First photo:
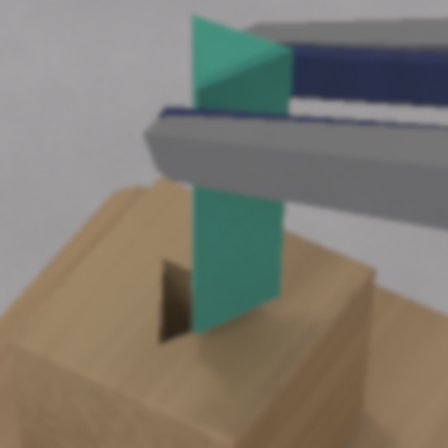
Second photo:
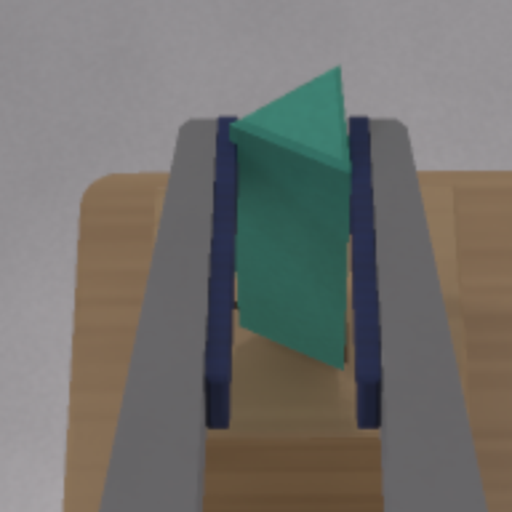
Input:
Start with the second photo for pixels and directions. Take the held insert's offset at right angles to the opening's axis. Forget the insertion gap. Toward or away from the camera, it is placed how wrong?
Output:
Too much toward the camera
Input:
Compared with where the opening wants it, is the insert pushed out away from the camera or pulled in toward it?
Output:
Pulled in
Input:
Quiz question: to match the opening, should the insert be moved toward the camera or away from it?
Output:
Away from it
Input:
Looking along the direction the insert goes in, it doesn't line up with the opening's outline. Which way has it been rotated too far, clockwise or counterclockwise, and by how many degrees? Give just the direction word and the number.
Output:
counterclockwise 3
